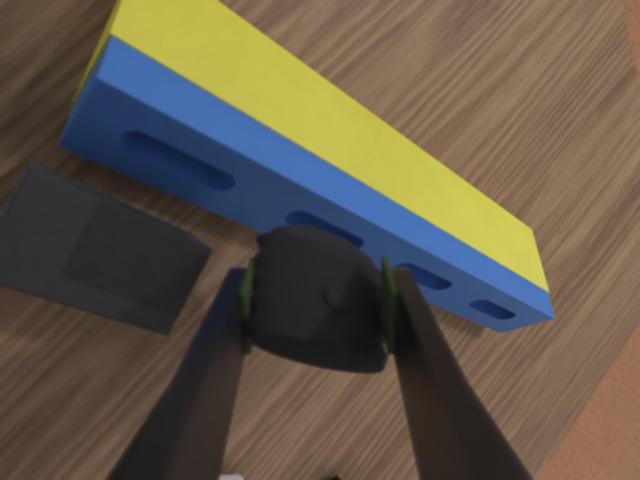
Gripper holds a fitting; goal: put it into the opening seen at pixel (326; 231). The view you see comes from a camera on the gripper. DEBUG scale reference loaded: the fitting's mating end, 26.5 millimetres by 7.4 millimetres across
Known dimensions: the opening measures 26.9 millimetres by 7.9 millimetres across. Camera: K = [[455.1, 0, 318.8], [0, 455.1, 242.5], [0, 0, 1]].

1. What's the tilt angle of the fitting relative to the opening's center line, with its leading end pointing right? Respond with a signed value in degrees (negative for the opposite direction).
1
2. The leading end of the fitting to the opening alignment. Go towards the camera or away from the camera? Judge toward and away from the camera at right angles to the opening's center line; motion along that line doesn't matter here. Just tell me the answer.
away
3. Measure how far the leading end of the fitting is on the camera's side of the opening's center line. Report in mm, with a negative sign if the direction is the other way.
17
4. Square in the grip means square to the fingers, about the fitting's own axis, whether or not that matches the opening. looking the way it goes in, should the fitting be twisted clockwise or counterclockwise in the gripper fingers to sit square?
counterclockwise
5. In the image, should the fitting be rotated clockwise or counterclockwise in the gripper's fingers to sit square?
counterclockwise
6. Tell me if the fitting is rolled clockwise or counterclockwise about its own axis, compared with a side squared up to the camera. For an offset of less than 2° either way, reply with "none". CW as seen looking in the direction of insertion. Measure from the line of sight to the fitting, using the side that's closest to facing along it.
clockwise
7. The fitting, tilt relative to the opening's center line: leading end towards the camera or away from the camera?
away
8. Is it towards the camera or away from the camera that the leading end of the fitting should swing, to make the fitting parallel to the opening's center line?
towards
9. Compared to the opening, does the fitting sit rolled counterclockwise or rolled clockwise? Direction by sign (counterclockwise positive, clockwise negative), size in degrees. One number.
11
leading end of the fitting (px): [323, 235]
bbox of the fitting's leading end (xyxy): [300, 225, 345, 245]
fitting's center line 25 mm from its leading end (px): [320, 333]
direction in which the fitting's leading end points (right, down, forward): [0.03, -0.80, 0.60]
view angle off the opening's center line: 58°
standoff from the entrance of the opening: 11 mm
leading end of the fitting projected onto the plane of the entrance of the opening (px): [323, 196]
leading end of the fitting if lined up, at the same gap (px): [326, 268]
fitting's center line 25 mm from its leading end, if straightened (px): [324, 338]
